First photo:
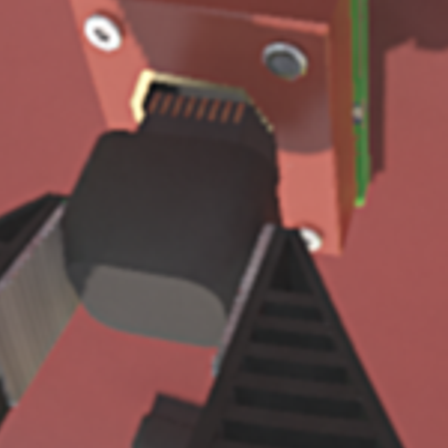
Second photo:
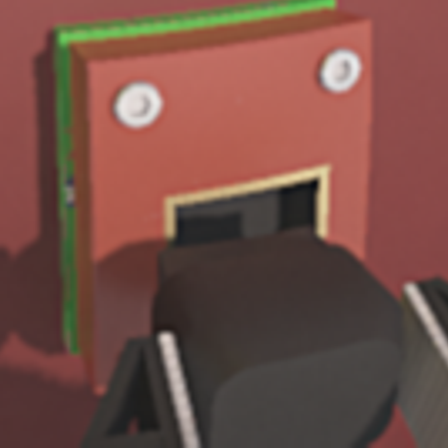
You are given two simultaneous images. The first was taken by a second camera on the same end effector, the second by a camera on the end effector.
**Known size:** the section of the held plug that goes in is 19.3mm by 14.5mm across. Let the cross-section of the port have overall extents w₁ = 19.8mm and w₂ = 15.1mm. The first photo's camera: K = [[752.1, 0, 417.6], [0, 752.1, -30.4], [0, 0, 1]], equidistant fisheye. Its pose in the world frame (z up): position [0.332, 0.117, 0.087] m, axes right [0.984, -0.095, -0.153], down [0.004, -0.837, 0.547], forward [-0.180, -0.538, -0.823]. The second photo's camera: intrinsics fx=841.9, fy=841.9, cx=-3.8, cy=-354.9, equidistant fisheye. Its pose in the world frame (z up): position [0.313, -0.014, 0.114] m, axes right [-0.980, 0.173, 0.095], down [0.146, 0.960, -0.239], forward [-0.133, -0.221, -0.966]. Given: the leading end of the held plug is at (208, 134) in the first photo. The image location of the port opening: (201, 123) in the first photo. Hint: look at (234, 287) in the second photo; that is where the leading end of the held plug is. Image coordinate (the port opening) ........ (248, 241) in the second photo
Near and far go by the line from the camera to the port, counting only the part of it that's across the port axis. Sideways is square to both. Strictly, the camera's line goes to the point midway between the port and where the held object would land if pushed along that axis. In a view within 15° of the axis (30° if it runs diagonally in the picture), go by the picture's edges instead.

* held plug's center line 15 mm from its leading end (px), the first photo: (178, 220)
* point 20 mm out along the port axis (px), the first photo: (148, 230)
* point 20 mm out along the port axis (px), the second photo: (314, 310)
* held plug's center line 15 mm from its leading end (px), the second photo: (269, 348)
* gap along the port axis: 5 mm
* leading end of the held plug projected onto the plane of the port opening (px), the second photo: (220, 270)
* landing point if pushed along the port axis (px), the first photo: (221, 109)

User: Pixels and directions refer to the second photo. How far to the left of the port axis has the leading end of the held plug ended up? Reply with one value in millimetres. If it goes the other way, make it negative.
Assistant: 5

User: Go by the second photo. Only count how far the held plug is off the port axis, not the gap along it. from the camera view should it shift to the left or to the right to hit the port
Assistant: to the right

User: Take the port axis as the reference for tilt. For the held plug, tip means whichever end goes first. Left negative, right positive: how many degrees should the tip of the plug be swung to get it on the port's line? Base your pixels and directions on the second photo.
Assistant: -5°

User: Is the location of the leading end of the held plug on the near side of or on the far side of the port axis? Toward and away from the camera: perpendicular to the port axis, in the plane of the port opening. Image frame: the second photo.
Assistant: far side

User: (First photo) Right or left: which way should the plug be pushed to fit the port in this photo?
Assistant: It should be pushed to the left.

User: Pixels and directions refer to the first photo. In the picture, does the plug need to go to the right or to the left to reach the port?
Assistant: It needs to go to the left.

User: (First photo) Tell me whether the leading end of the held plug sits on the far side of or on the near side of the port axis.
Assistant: near side
